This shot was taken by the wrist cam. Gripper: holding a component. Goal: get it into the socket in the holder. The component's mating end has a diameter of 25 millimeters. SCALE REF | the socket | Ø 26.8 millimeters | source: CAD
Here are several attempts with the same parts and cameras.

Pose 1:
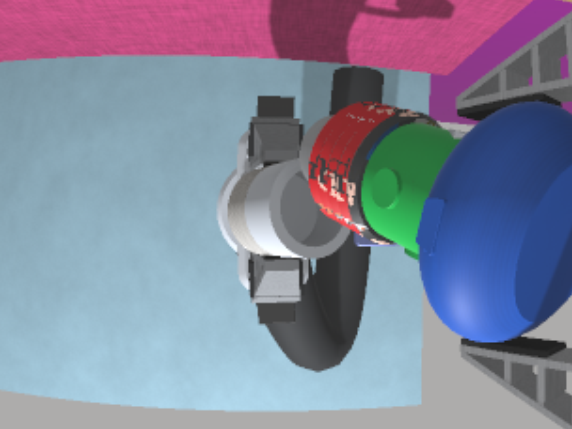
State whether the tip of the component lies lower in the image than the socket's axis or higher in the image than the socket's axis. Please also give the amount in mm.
Higher, 17.8 mm
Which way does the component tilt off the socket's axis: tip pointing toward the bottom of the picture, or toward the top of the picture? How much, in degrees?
Up, 19.1°
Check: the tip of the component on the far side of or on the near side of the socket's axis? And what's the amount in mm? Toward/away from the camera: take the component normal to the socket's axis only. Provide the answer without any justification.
Far side, 5.9 mm

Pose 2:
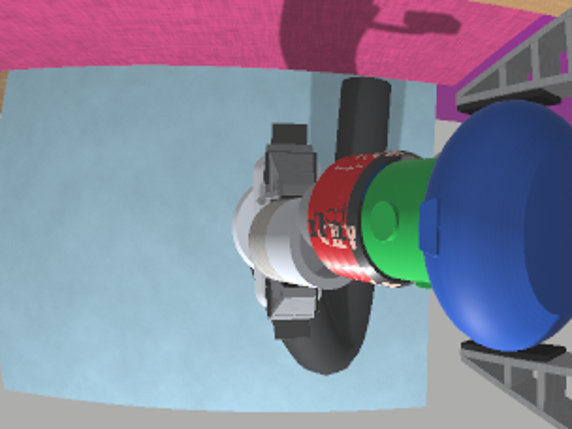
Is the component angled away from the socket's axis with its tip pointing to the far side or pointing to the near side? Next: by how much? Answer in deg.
Far side, 0.3°
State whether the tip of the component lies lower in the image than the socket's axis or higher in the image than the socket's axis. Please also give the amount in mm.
Higher, 9.5 mm
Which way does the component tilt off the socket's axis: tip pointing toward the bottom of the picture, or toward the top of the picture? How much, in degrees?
Up, 2.9°
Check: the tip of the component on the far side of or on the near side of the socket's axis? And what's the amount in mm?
Near side, 8.0 mm

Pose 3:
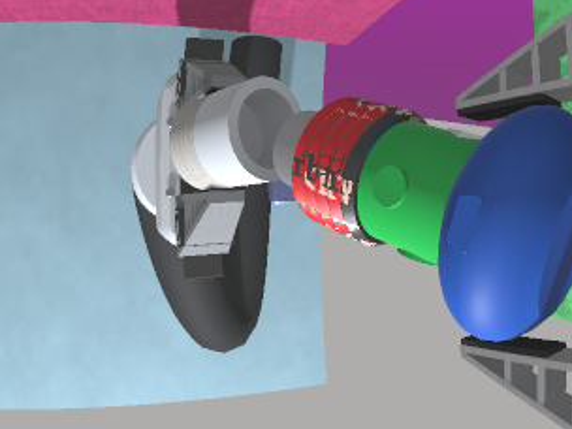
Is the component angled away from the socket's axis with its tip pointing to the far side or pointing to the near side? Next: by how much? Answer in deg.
Far side, 8.8°
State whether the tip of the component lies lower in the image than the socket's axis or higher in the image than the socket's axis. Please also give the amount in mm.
Lower, 8.5 mm
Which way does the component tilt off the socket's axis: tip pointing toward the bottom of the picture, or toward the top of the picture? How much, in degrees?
Up, 18.1°
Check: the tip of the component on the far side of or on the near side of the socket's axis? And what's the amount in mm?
Far side, 3.3 mm

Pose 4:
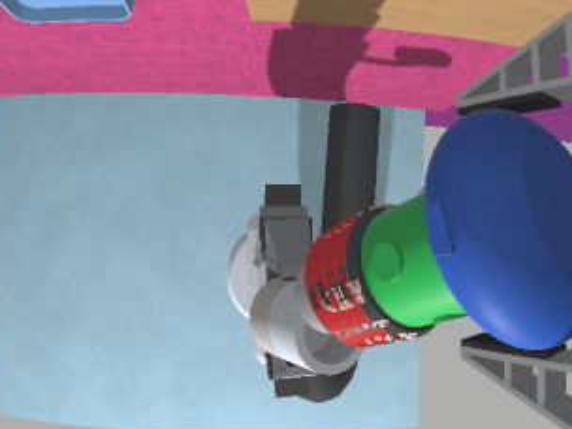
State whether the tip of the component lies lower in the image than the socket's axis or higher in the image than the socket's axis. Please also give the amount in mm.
Higher, 10.5 mm
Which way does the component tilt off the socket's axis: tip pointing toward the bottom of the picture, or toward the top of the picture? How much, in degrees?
Down, 16.4°
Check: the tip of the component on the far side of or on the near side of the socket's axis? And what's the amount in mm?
Near side, 15.6 mm

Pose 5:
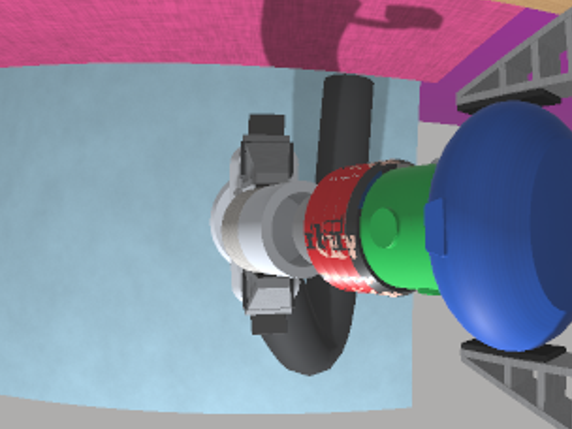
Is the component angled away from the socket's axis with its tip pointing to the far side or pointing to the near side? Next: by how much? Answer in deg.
0.0°
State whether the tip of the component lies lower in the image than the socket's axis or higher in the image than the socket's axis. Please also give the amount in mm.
0.0 mm
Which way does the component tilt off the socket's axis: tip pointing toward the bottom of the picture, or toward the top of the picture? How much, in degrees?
0.0°
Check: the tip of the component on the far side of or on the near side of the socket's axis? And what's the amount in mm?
0.0 mm

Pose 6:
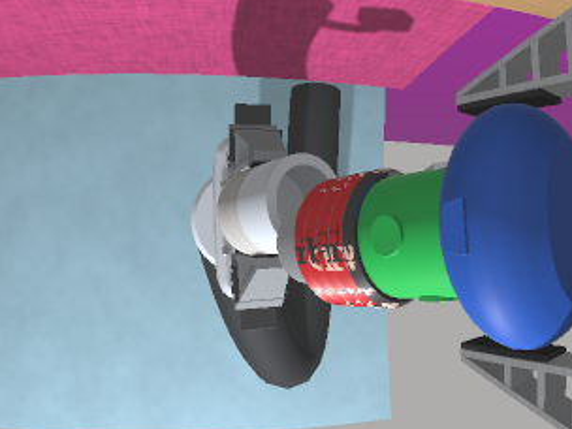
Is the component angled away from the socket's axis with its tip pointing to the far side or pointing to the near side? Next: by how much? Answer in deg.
Near side, 1.5°
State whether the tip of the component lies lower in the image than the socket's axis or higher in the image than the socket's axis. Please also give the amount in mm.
Lower, 14.3 mm
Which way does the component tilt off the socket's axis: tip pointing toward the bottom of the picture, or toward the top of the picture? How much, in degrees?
Down, 0.2°
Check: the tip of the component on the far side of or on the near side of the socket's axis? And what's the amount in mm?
Near side, 8.6 mm

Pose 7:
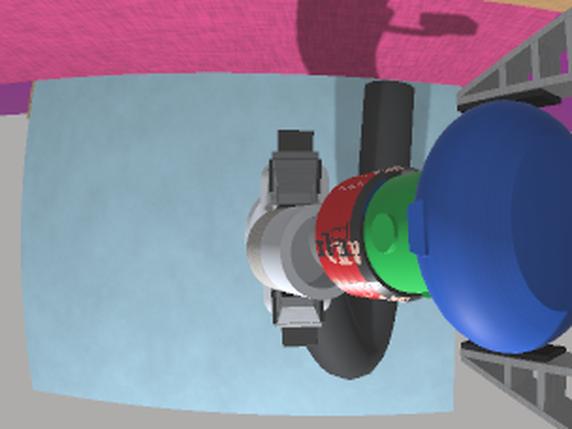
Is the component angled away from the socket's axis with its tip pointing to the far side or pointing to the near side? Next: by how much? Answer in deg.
Far side, 0.3°
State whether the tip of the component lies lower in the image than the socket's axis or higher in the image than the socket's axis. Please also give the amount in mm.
Higher, 5.1 mm
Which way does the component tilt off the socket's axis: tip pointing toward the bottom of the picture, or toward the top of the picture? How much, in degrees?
Down, 2.3°
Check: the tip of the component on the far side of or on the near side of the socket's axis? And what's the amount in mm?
Far side, 0.9 mm

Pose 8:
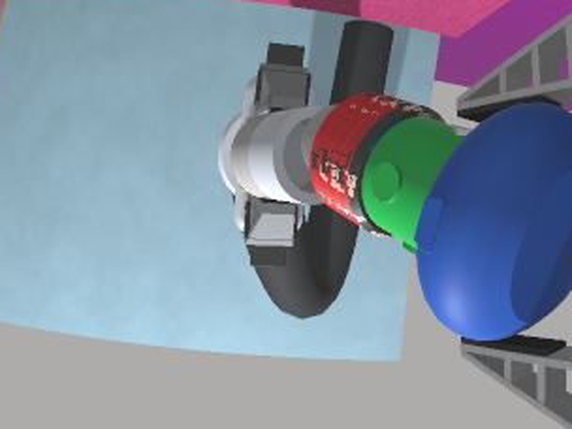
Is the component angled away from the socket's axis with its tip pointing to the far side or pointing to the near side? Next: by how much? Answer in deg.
Far side, 2.3°
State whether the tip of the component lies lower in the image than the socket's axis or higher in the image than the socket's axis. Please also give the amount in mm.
Higher, 5.1 mm
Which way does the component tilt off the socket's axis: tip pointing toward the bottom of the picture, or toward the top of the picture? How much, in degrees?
Up, 14.9°
